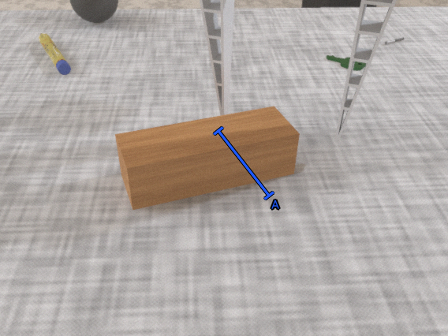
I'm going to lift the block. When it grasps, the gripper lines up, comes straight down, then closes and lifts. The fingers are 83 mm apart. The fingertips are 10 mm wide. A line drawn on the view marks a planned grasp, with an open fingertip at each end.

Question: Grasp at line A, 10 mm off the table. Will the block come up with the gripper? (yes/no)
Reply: yes
